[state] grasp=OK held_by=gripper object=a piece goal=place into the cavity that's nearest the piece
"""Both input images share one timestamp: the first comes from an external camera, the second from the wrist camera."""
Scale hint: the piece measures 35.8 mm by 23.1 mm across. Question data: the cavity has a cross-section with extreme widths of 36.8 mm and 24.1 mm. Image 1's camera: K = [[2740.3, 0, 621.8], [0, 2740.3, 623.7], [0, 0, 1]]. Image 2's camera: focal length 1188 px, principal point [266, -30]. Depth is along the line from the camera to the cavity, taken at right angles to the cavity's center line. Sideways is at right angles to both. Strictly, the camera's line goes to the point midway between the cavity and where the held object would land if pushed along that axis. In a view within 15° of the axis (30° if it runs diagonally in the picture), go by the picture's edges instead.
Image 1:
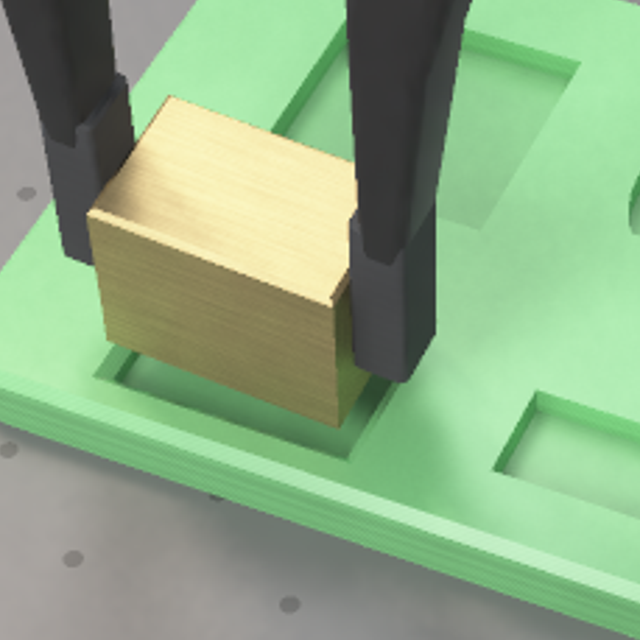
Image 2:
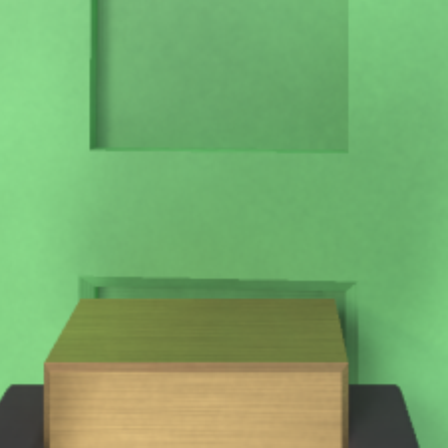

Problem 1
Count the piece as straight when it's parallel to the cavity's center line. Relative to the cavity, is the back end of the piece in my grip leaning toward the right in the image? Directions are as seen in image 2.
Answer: Yes
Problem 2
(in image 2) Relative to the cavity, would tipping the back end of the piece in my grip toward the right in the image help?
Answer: No
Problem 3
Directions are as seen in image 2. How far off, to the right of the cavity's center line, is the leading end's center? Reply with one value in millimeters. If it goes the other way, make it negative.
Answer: -1.1
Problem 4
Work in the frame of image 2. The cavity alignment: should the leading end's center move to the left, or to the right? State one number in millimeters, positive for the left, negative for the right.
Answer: -1.1
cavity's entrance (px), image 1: [266, 348]
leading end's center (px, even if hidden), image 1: [260, 328]
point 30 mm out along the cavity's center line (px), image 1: [240, 201]
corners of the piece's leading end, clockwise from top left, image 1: [186, 233], [402, 314], [336, 426], [115, 341]
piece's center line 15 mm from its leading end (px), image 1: [254, 261]
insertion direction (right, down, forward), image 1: [0.00, 0.57, 0.82]
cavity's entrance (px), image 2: [217, 376]
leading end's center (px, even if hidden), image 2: [207, 378]
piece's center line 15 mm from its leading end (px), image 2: [202, 418]
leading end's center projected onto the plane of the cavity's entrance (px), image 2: [210, 371]
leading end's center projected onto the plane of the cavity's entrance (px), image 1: [262, 343]
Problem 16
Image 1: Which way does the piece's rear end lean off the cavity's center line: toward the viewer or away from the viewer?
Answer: toward
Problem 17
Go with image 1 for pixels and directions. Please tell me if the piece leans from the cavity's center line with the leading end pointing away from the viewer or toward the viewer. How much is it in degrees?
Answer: 4° away
